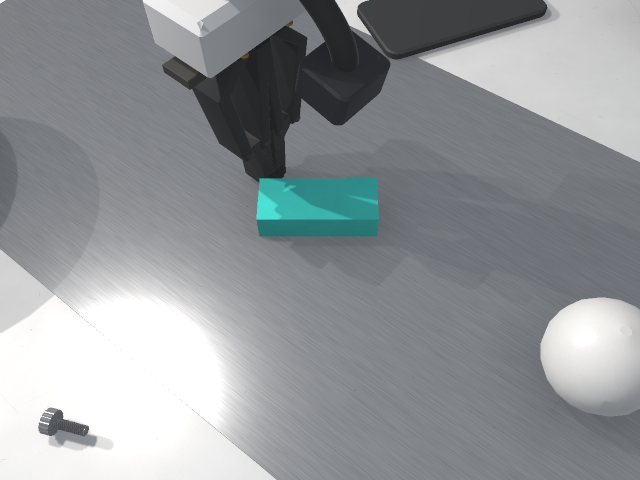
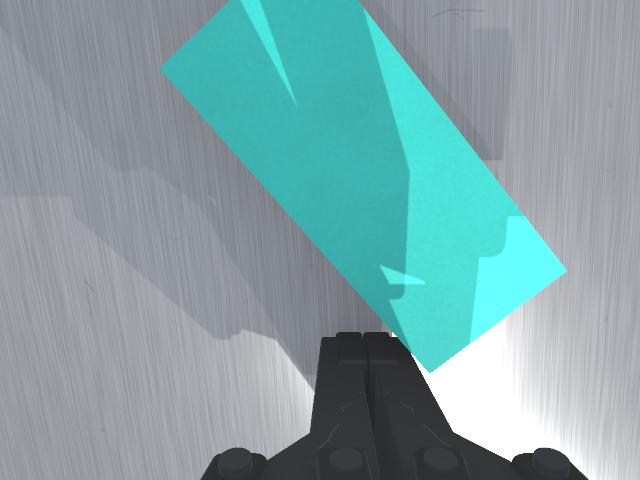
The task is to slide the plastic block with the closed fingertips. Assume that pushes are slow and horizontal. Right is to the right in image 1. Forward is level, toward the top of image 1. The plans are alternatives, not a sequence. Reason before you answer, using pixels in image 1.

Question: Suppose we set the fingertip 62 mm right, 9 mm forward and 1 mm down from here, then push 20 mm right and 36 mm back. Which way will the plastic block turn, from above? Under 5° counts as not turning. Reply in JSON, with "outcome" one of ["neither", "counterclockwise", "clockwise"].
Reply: Center of mass: (318, 207)
Path: (351, 162) to (382, 202)
Looking along the push, its line passes 42 mm left of the center of mass.
Pushing on the left turns it clockwise.
Answer: {"outcome": "clockwise"}

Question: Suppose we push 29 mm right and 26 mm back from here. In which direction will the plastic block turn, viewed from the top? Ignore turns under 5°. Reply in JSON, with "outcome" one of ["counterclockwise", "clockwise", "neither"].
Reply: Center of mass: (318, 207)
Path: (265, 172) to (306, 201)
The line of the push goes through the center of mass.
The fingertip meets that side 49° from head-on, so it slides along it, and the force ends up right of the center of mass.
That turns it counterclockwise.
Answer: {"outcome": "counterclockwise"}
